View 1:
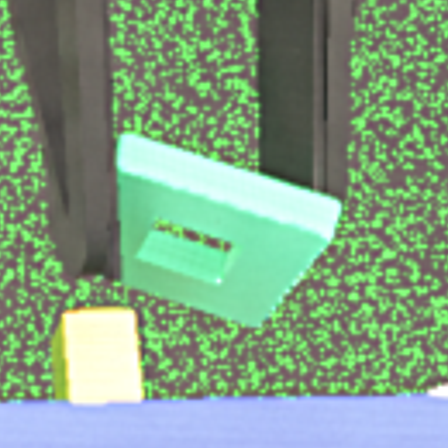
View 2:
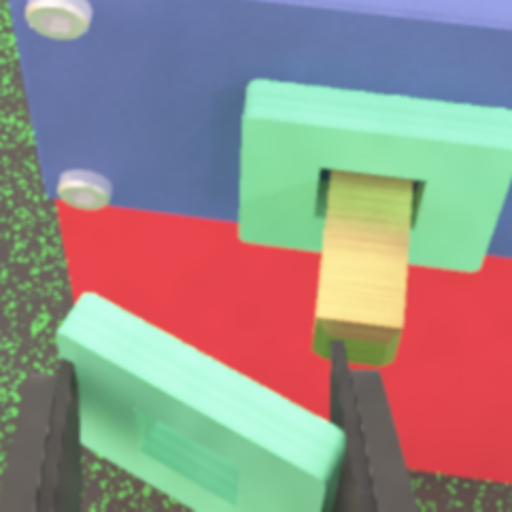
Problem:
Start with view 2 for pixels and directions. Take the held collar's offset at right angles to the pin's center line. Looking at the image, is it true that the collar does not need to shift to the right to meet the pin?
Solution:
No
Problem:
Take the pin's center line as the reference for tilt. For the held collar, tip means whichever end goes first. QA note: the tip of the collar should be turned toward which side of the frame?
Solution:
Left
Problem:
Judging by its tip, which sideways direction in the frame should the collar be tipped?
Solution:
Left
